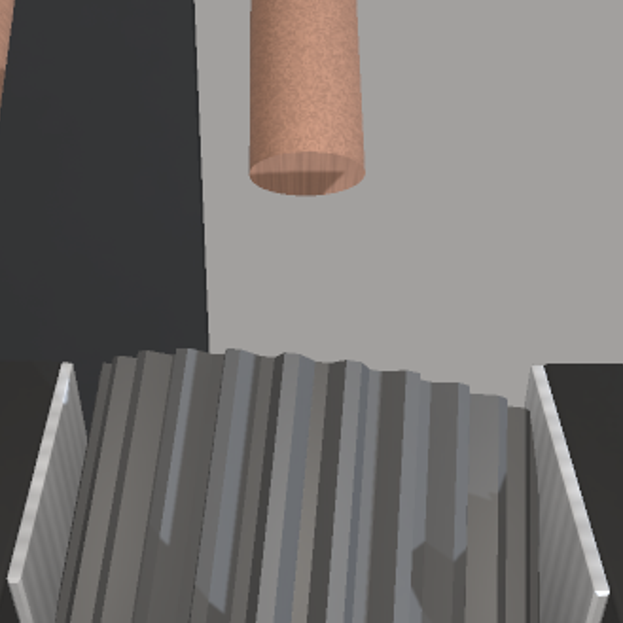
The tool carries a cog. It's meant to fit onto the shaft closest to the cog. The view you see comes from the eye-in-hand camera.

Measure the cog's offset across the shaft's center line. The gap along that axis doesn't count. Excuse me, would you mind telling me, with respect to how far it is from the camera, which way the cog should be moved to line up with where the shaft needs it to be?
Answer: Farther from the camera
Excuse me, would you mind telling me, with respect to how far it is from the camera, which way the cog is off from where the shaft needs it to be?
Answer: Too near the camera
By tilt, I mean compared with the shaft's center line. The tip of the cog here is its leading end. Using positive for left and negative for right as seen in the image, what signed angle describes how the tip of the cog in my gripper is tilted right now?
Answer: -7°
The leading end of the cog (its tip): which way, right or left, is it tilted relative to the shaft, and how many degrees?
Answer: Right, 7°
